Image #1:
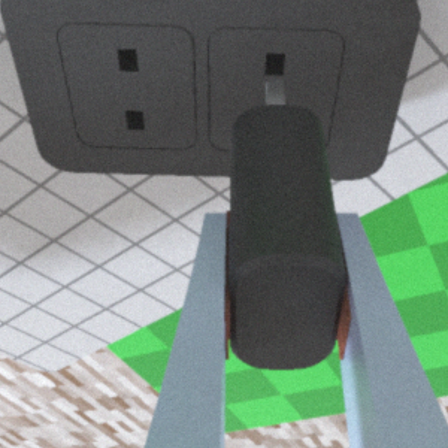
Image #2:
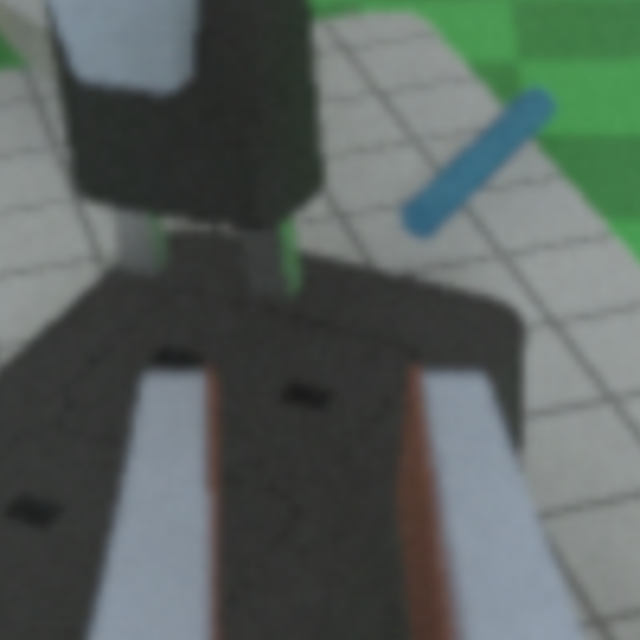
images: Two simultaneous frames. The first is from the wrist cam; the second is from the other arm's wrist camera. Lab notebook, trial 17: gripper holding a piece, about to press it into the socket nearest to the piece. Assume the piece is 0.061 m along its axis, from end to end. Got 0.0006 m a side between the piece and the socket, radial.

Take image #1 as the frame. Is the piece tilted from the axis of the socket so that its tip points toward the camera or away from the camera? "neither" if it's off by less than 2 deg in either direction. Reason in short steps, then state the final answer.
If it were straight, the piece would be seen about 42° from end-on
It's seen about 39° from end-on
Its rear end leans 42 - 39 = 3° toward the camera, so its tip points away from the camera
So: Away
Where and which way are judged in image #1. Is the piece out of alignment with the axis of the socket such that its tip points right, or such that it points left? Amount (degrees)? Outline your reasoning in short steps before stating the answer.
Tip at [272, 123]
50 mm back along its center line: [282, 276]
If it were straight, that would be at [277, 285]
The difference has a component of 5.0 px right
At about 4.86 px/mm, that's 5.0 / 4.86 = 1.0 mm
Its rear end leans asin(1.0 / 50) = 1° that way, so its tip points left
So: 1 deg left
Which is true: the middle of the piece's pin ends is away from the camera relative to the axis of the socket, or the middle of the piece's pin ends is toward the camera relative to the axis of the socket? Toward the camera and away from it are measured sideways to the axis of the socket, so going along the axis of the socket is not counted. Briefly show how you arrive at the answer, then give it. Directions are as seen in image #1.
Image #1: tip at [272, 123], socket at [272, 95]
Image #2: tip at [209, 279], socket at [241, 377]
Let g be the gap along the axis, d the offset away from image #1's camera, and s the offset to the right in image #1
s ≈ -0.1 mm
In image #1 it looks 7.3 mm out along the axis: 0.64 g + 0.77 d = 7.3
In image #2 it looks 14.6 mm out along the axis: 0.82 g - 0.25 d + 0.52 s = 14.6
Solving: g = 16.6 mm, d = -4.3 mm
So: Toward
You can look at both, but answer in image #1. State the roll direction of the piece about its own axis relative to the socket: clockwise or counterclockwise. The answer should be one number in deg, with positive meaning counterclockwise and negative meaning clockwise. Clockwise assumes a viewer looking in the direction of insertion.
1
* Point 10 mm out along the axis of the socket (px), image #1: [273, 119]
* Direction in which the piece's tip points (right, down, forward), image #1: [0.00, -0.66, 0.76]
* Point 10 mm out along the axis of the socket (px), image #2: [238, 322]
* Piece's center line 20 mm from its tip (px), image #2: [194, 158]
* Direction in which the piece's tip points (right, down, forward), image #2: [0.10, 0.89, 0.45]
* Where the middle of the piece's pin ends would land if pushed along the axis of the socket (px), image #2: [215, 372]
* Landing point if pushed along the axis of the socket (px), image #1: [271, 83]
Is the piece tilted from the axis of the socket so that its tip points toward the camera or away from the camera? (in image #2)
Toward
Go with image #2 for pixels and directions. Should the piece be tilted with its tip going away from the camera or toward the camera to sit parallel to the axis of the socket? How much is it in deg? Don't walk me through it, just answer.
3 deg away
